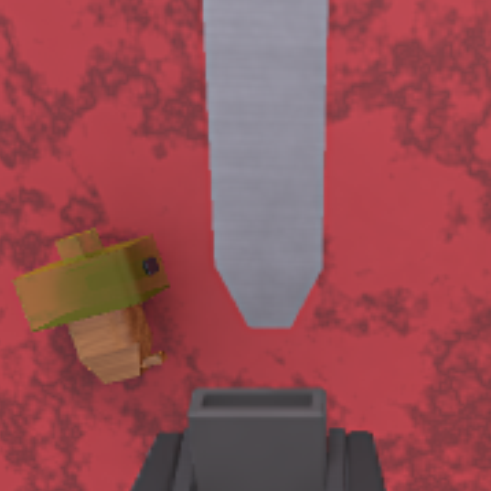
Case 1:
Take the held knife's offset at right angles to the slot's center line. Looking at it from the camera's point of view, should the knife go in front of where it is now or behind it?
behind

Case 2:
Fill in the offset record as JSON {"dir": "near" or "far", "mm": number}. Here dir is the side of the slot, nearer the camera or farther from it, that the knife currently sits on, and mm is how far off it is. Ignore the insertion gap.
{"dir": "near", "mm": 2}

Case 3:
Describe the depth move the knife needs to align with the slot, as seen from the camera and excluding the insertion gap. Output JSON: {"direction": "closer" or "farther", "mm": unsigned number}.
{"direction": "farther", "mm": 2}

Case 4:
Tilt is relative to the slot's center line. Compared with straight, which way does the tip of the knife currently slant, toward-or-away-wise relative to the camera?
Away from the camera

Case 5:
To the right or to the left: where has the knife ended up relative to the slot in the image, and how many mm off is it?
To the right, 2 mm

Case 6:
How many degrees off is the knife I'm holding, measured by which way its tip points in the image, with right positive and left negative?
-2°

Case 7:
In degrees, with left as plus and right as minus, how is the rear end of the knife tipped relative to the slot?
-2°
